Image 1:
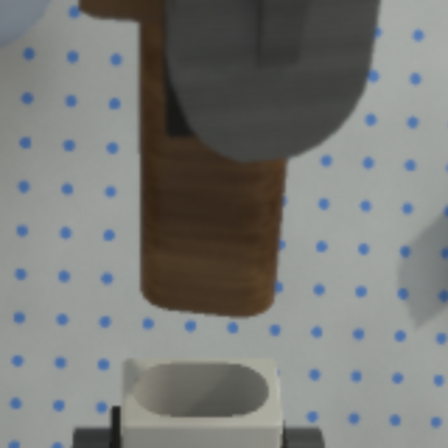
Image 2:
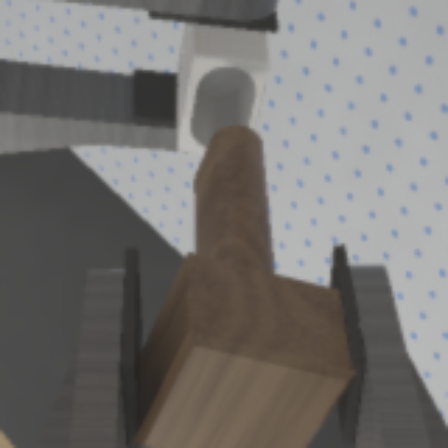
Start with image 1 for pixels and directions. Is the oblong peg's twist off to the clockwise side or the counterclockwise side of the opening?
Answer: clockwise
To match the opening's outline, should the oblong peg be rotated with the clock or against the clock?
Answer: against
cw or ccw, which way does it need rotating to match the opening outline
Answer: ccw
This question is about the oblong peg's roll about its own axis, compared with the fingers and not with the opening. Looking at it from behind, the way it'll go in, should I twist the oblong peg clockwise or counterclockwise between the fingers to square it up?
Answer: counterclockwise
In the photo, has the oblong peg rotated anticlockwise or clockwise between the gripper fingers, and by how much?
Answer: It has rotated 20° clockwise between the fingers.
